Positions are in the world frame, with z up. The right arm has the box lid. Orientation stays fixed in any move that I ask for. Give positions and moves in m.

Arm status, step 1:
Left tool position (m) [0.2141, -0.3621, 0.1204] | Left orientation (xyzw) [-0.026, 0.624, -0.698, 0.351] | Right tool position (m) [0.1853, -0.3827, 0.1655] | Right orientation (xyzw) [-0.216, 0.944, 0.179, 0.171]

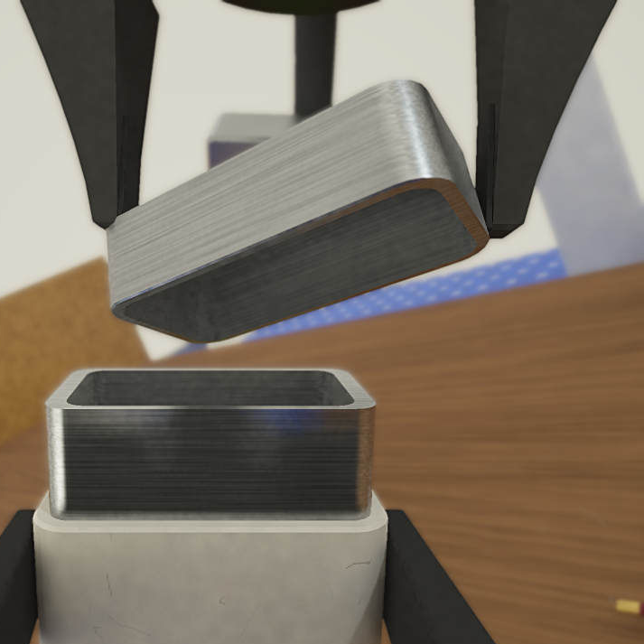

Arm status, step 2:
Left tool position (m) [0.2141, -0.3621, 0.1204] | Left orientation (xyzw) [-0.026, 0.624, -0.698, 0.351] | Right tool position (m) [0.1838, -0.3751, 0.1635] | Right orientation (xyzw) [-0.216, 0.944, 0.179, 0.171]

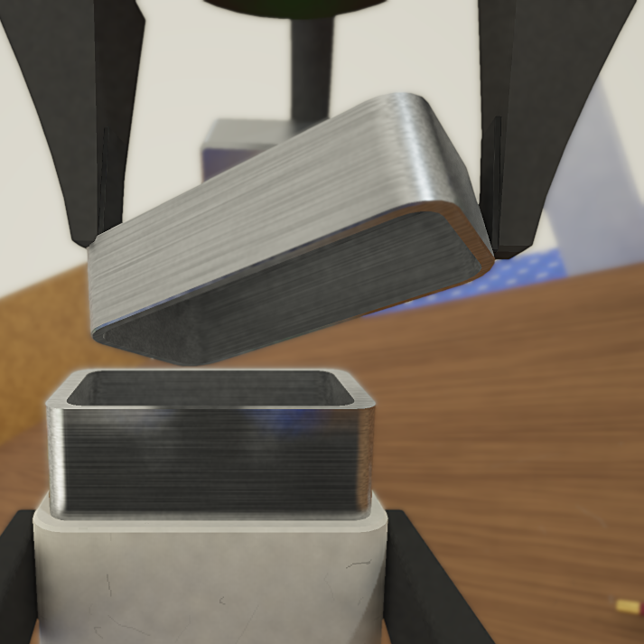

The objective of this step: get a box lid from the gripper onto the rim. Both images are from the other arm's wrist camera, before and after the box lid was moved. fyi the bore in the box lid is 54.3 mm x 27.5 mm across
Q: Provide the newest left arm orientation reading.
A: [-0.026, 0.624, -0.698, 0.351]

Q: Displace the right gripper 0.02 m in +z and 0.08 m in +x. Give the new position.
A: [0.2638, -0.3751, 0.1835]
